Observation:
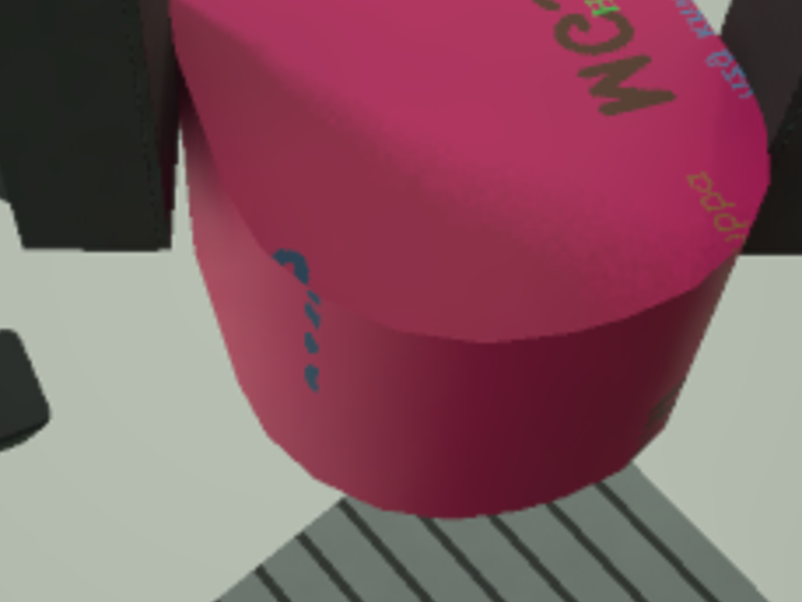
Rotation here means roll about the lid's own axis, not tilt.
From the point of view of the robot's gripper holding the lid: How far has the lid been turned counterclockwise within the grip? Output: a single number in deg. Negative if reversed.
18
